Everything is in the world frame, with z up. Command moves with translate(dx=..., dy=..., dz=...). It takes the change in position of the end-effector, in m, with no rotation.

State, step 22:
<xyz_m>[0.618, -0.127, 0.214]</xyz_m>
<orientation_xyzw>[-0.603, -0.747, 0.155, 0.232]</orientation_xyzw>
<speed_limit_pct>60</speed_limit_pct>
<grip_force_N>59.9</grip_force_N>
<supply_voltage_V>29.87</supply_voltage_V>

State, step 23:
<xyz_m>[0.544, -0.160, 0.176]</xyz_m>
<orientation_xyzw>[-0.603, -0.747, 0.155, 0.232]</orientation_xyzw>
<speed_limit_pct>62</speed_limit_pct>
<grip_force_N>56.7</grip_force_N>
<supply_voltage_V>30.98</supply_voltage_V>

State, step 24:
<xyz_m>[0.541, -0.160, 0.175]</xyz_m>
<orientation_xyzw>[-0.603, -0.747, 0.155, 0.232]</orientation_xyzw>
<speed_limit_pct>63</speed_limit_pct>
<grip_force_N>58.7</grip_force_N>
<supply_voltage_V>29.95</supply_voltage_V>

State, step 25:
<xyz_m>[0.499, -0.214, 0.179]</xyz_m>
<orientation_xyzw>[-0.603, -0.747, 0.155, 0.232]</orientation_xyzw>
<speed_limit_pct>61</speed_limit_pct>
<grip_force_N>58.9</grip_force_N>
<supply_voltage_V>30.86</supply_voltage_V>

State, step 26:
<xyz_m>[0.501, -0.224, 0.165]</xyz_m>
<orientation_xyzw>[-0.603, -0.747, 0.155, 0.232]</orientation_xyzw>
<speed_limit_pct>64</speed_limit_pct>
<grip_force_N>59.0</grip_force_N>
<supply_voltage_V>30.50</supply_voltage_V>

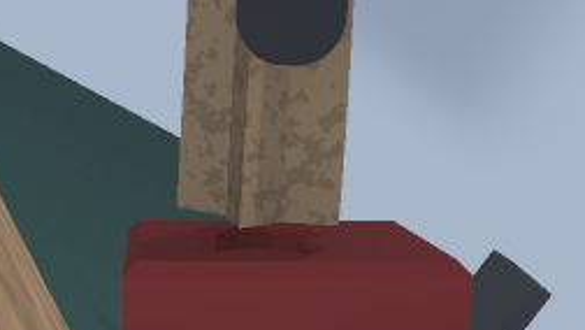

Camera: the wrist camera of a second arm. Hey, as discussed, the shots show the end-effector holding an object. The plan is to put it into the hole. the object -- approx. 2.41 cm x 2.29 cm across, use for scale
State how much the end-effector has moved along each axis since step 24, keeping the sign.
[-0.040, -0.064, -0.010]
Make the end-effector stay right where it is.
translate(dx=0.000, dy=0.000, dz=0.000)
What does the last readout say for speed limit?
64%
